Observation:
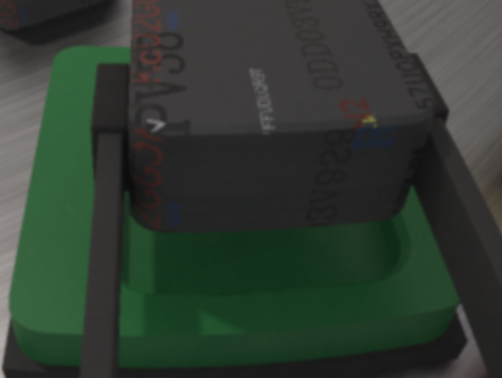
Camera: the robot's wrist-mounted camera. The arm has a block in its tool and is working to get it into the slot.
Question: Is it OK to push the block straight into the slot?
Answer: Yes. It's lined up and straight, so slide it straight in.

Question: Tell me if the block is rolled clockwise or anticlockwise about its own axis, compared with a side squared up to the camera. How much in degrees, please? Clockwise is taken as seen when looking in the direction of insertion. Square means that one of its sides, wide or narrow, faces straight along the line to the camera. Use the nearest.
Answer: Anticlockwise, 12.7°
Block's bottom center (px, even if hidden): (257, 139)
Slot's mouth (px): (250, 180)
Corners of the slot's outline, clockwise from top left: (119, 99), (347, 93), (414, 270), (110, 289)
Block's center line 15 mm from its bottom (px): (265, 81)
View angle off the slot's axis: 44.7°
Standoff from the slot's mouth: 14 mm
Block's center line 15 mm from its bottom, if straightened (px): (264, 81)
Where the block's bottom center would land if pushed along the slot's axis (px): (251, 184)
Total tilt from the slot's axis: 0.5°
